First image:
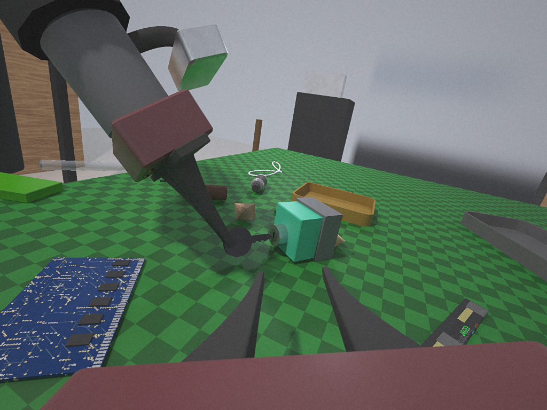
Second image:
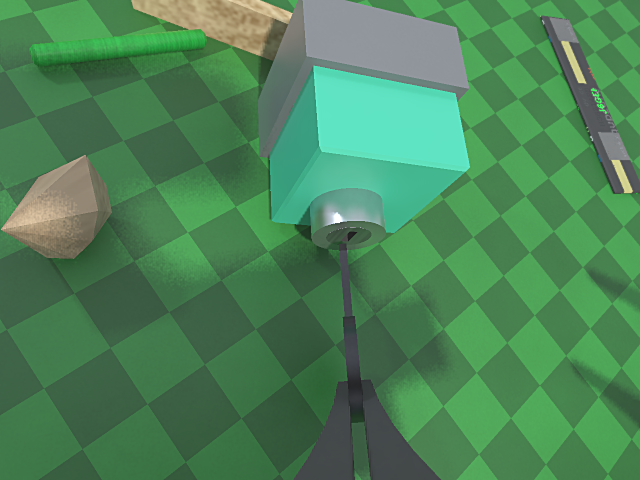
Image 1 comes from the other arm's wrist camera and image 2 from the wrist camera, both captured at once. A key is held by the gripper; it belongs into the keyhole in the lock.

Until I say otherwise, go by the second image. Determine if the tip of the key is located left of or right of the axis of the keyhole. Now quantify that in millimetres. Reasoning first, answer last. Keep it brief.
Tip at (342, 245), keyhole at (348, 236)
Gap along the axis ≈ 1.9 mm
Pushed straight in, it lands at (342, 238)
Its miss has a component of 7.0 px left
Scale that way ≈ 3.55 px/mm
Offset = 7.0 / 3.55 = 2.0 mm
So: Left, 2.0 mm
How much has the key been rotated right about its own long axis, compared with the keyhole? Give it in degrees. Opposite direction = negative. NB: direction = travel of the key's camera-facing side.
-24
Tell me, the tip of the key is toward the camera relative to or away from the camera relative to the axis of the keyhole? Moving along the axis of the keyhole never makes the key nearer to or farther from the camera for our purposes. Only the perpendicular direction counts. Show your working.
The second image: tip at (342, 245), keyhole at (348, 236)
The first image: tip at (271, 236), keyhole at (273, 235)
Let g be the gap along the axis, d the offset away from the second image's camera, and s the offset to the right in the second image
s ≈ -2.0 mm
In the second image it looks 2.2 mm out along the axis: 0.92 g + 0.39 d = 2.2
In the first image it looks 1.0 mm across the axis (down is positive): 0.99 d + 0.13 s = 1.0
Solving: g = 1.9 mm, d = 1.3 mm
So: Away
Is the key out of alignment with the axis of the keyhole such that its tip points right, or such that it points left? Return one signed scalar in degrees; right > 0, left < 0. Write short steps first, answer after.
Tip at (342, 245)
30 mm back along its center line: (351, 351)
If it were straight, that would be at (351, 351)
The difference has a component of 0.0 px left
At about 3.85 px/mm, that's 0.0 / 3.85 = 0.0 mm
Its tail end leans asin(0.0 / 30) = 0° that way
So: 0
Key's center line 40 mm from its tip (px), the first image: (231, 242)
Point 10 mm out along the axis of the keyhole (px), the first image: (264, 236)
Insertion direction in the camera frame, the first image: [0.85, -0.05, 0.53]
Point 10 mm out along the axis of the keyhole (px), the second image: (351, 270)
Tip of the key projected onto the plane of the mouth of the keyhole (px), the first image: (272, 236)
